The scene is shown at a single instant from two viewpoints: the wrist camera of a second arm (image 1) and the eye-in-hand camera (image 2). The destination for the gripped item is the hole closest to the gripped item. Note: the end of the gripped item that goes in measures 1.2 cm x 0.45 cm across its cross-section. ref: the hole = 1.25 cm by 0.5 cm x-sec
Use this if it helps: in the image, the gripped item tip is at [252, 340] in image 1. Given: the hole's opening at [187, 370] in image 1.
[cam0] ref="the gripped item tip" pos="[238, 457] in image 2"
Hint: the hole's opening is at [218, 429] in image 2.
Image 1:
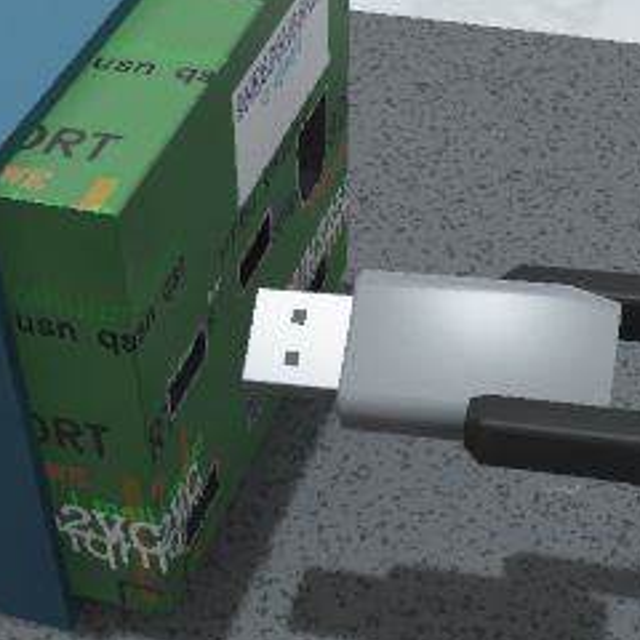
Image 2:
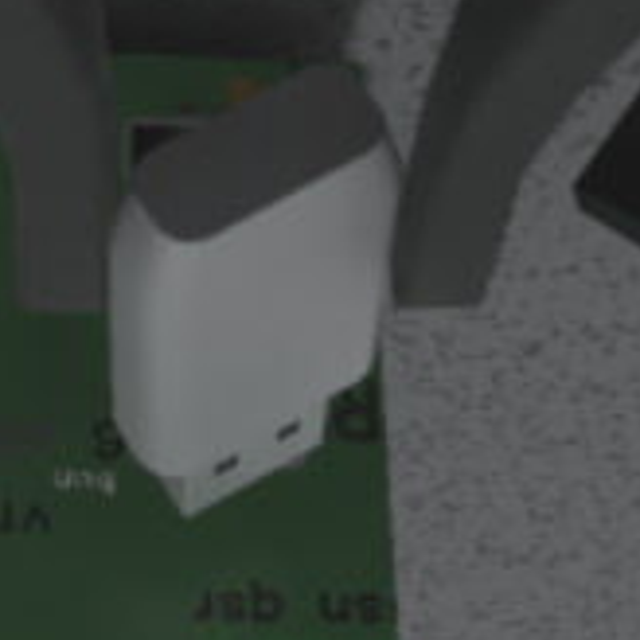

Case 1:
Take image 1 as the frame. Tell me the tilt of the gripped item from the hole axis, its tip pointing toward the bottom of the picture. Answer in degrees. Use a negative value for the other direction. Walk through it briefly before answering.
Tip at [252, 340]
30 mm back along its center line: [502, 363]
If it were straight, that would be at [496, 385]
The difference has a component of 23.4 px toward the top of the picture
At about 8.74 px/mm, that's 23.4 / 8.74 = 2.7 mm
Its back end leans asin(2.7 / 30) = 5° that way, so its tip points toward the bottom of the picture
Final answer: 5
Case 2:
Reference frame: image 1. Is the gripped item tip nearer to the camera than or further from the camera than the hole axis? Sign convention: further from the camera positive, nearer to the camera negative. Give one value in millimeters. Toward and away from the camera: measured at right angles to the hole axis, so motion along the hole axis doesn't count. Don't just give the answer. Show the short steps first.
Image 1: tip at [252, 340], hole at [187, 370]
Image 2: tip at [238, 457], hole at [218, 429]
Let g be the gap along the axis, d the offset away from image 1's camera, and s the offset downward in image 1
s ≈ -5.1 mm
In image 1 it looks 7.1 mm out along the axis: 0.95 g + 0.33 d = 7.1
In image 2 it looks 2.0 mm across the axis (right is positive): -0.9 d + 0.44 s = 2.0
Solving: g = 9.1 mm, d = -4.7 mm
Final answer: -4.7
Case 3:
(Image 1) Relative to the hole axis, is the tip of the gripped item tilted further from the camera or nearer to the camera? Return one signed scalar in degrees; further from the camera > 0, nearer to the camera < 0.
-4
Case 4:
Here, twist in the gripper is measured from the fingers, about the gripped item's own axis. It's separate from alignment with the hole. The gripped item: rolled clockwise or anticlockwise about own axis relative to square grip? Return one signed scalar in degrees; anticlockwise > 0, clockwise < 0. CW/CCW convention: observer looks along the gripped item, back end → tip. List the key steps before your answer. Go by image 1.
Across its tip, its midline runs from [244, 386] to [260, 294]
Square in the fingers, that would run from [240, 372] to [263, 309]
So it's rolled about 30° anticlockwise
Final answer: 30
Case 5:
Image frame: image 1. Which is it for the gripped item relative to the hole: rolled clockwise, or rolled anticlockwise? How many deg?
30 deg anticlockwise
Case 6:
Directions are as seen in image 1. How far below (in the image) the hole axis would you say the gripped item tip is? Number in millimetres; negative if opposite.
-5.1
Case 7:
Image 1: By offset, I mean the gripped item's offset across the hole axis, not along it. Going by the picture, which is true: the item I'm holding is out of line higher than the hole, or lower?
higher
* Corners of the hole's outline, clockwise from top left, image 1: [203, 324], [206, 354], [171, 416], [167, 386]
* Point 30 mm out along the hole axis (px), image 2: [275, 227]
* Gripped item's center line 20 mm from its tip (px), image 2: [247, 330]
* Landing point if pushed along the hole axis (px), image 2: [222, 510]
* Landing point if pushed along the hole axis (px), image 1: [182, 327]
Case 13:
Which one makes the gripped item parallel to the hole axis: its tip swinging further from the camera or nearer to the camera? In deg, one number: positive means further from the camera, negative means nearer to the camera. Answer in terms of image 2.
-3
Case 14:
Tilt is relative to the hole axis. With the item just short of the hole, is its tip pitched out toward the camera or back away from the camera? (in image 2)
Back away from the camera
